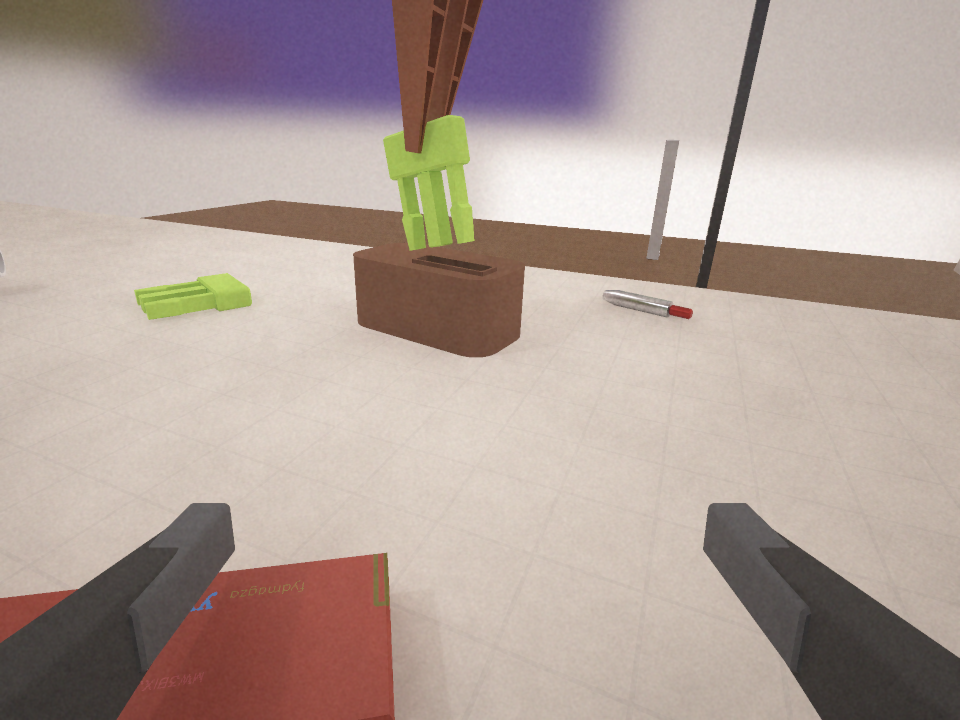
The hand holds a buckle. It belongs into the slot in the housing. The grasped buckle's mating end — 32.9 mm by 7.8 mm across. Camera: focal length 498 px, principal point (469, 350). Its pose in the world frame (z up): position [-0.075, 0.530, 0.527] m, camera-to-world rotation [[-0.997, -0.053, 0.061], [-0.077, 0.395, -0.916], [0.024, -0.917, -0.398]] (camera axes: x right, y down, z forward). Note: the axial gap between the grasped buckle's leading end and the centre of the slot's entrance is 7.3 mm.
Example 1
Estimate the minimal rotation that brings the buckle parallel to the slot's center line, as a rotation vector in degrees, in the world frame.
[-9, -11, 0]

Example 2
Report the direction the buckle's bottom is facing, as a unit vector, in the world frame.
[-0.19, 0.16, -0.97]

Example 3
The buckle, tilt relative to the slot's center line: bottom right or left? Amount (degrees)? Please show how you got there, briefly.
Bottom at (441, 245)
30 mm back along its center line: (428, 171)
If it were straight, that would be at (441, 169)
The difference has a component of 12.8 px left
At about 2.51 px/mm, that's 12.8 / 2.51 = 5.1 mm
Its top leans asin(5.1 / 30) = 10° that way, so its bottom points right
So: right, 10 degrees

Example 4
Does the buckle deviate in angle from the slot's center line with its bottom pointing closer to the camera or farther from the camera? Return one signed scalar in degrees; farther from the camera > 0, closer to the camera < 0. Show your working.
If it were straight, the buckle would be seen about 78° from end-on
It's seen about 89° from end-on
Its top leans 89 - 78 = 11° farther from the camera, so its bottom points closer to the camera
So: -11

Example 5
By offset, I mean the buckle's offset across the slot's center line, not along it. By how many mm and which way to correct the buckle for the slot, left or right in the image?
5.3 mm right

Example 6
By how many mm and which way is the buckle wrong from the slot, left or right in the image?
5.3 mm left

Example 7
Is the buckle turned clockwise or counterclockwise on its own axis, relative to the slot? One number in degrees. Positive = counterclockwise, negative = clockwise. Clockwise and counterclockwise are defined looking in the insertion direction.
-2

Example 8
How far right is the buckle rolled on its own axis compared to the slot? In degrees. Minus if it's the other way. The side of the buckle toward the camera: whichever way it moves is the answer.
-2

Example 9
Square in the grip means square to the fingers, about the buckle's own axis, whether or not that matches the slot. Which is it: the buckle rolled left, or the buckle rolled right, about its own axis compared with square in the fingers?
left

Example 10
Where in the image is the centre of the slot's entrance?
(453, 262)

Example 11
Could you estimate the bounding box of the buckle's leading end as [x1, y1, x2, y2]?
[409, 240, 475, 250]

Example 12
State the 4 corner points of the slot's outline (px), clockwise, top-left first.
(415, 258), (428, 255), (493, 266), (481, 271)

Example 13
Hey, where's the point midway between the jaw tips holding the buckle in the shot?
(422, 153)

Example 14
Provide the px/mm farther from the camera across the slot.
0.6

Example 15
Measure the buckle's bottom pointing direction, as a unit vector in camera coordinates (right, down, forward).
[0.15, 0.96, 0.23]

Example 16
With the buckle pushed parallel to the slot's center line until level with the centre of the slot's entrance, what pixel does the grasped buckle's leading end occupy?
(441, 263)
